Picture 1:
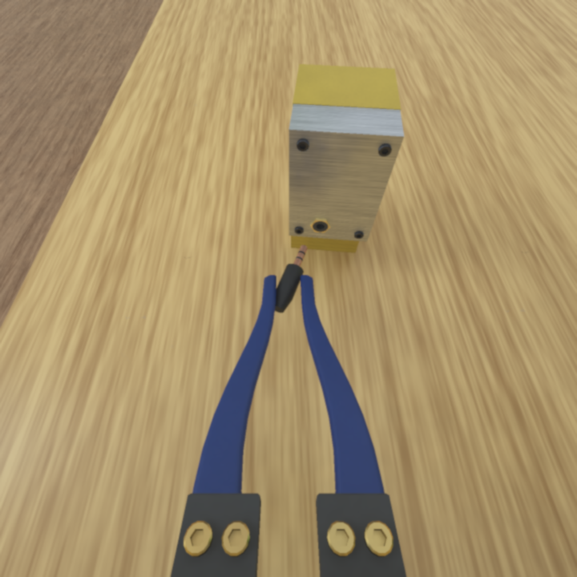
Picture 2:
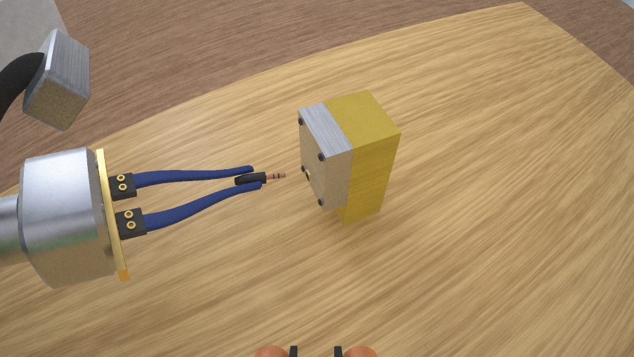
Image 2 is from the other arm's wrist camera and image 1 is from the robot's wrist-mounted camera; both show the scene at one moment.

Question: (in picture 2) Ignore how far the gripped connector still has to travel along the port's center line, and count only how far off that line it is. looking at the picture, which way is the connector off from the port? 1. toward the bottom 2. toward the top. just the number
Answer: 2

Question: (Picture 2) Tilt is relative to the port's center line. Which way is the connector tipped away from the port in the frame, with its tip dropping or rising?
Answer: dropping

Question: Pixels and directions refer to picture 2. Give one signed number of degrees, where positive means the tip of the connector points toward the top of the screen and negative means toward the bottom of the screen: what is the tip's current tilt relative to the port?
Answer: -12

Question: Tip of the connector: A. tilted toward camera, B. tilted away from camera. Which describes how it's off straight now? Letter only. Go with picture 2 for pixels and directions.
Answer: A

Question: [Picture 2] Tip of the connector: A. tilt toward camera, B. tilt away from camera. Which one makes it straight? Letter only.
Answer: B

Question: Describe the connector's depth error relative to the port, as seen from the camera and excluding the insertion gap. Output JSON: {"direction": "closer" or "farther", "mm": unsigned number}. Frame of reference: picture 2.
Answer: {"direction": "farther", "mm": 3.8}

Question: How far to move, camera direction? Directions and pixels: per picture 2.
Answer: 3.8 mm toward the camera.
